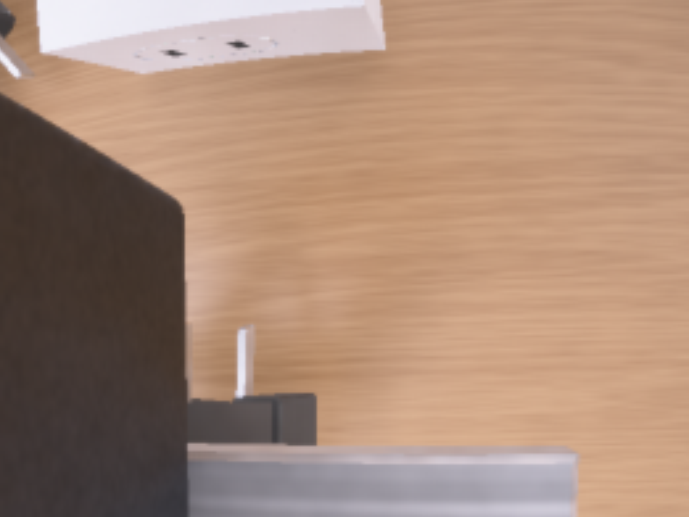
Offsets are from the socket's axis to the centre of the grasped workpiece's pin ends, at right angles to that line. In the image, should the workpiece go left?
No
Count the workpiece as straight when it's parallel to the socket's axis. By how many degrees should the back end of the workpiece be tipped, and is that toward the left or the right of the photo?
5.1°, toward the right.
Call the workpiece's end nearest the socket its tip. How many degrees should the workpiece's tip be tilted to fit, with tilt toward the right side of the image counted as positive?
-5.1°
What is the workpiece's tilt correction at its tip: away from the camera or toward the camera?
The tip needs 7.4° toward the camera.
